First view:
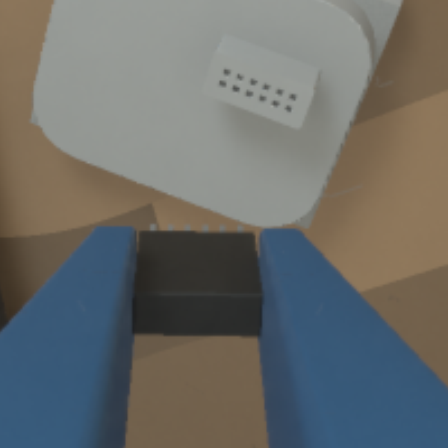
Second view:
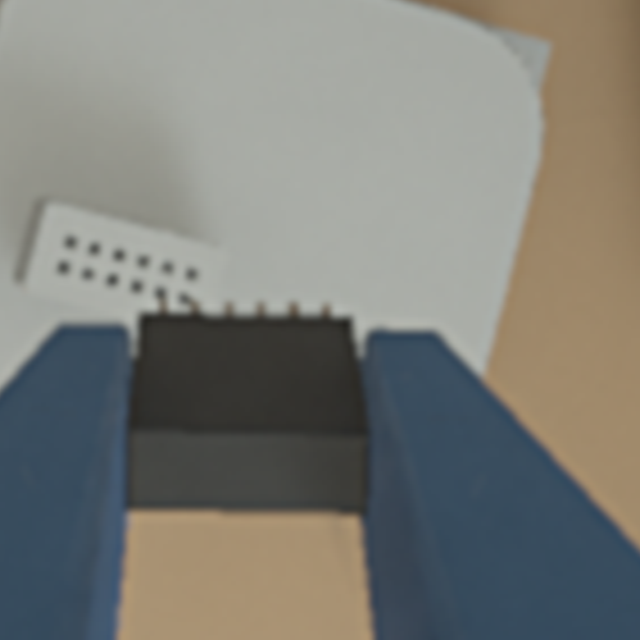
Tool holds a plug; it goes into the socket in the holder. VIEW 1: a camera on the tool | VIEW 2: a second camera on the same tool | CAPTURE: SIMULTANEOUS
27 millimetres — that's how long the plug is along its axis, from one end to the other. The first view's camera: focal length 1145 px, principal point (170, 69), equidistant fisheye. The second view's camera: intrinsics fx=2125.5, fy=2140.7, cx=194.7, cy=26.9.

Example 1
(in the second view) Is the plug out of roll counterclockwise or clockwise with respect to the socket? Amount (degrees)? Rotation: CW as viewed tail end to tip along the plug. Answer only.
counterclockwise, 16 deg

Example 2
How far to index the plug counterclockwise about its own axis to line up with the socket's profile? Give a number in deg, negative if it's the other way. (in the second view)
-16

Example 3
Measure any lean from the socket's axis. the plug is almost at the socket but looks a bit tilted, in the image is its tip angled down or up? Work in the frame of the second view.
its tip is angled up.

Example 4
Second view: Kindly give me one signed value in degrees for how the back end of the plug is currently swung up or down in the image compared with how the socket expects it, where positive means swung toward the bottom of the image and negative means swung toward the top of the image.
+14°

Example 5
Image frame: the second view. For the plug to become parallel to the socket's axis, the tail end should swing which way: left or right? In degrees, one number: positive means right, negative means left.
14

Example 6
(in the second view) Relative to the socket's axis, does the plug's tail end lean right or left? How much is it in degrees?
left, 14 deg

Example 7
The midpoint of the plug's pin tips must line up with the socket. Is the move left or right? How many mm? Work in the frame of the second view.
left, 0.1 mm

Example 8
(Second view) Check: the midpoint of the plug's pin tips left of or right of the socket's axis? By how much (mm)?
right, 0.1 mm
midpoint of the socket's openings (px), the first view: (257, 91)
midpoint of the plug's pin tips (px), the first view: (196, 235)
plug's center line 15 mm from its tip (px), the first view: (196, 276)
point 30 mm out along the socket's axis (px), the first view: (220, 178)
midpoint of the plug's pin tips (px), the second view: (244, 321)
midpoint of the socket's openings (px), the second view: (127, 270)
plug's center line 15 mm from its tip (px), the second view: (245, 398)
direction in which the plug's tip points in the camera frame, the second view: [0.02, -0.23, 0.97]
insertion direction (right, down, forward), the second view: [-0.23, 0.01, 0.97]
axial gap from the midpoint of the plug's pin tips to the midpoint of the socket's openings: 45.0 mm
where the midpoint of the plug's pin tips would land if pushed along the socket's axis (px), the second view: (129, 262)
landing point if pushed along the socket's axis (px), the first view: (256, 94)

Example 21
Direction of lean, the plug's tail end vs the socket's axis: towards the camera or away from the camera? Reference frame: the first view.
towards

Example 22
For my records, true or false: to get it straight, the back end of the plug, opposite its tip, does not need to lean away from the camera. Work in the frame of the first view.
False

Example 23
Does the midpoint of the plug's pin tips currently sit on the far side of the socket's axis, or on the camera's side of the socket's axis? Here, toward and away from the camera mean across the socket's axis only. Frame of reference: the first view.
far side
